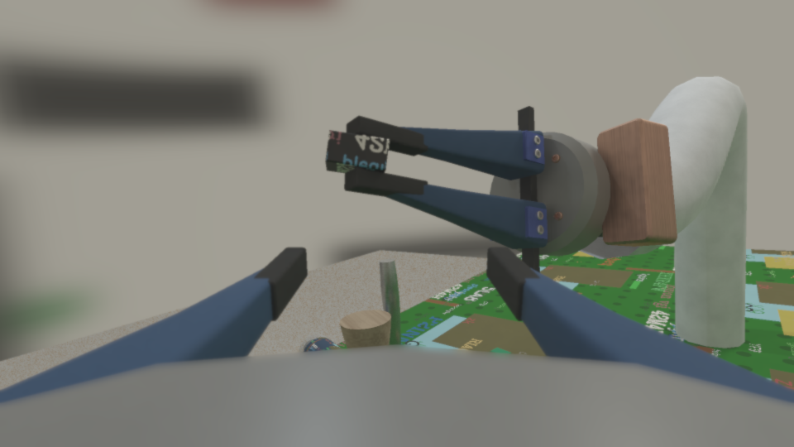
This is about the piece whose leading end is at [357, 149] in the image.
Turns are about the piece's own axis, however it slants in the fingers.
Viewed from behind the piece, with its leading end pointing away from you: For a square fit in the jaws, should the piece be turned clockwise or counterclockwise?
clockwise

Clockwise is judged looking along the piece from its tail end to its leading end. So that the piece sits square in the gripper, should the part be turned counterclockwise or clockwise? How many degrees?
5° clockwise

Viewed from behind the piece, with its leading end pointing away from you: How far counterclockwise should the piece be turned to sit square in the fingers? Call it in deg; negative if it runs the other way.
-5
